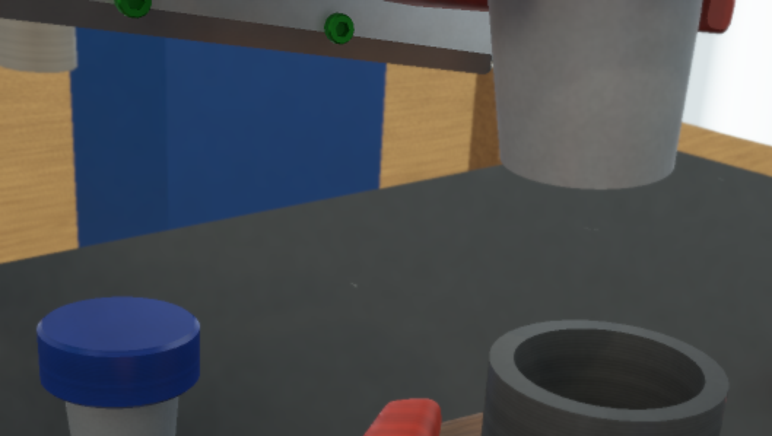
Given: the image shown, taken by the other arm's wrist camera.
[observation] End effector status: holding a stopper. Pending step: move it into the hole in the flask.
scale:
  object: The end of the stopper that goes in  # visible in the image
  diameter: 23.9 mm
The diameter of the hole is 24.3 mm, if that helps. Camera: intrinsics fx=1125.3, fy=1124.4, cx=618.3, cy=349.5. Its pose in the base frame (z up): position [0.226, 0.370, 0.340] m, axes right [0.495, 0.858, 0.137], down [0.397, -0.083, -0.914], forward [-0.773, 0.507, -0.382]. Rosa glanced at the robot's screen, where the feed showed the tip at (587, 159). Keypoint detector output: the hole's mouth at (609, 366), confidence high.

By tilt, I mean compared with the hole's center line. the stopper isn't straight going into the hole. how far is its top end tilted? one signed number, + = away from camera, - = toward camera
-5°
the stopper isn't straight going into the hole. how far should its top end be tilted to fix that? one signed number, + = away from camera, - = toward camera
+5°
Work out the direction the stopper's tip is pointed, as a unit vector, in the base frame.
[-0.03, 0.11, -0.99]
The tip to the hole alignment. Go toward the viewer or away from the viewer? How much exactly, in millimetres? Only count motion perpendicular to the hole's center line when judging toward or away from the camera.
3.1 mm toward
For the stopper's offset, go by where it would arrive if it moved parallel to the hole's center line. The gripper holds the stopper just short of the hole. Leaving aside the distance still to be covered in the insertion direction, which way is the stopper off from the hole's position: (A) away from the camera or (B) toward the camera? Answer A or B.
A
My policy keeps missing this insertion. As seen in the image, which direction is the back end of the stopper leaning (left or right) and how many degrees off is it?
Left, 4 degrees
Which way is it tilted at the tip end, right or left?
right
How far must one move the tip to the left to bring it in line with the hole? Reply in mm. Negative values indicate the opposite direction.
-6.2
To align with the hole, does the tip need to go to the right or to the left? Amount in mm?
6.2 mm right
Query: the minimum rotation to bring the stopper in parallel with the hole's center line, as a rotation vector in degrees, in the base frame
[-6, -2, 0]
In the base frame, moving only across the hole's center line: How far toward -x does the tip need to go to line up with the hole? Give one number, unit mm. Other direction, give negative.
-5.8
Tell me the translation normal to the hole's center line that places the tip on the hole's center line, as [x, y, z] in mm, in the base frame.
[5.8, 3.7, 0.0]
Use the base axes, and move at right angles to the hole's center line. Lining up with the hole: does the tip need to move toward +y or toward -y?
+y
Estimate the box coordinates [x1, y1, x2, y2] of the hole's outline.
[514, 328, 705, 409]
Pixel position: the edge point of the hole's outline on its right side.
(705, 379)
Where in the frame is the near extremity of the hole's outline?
(606, 407)
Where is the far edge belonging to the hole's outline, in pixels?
(613, 330)
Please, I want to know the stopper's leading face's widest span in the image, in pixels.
174
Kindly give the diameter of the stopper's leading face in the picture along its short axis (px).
54
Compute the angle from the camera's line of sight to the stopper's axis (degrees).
72
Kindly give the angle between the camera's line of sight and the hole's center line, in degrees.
67
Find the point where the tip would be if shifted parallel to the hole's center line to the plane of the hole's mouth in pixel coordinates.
(562, 350)
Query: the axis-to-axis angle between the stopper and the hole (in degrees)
7
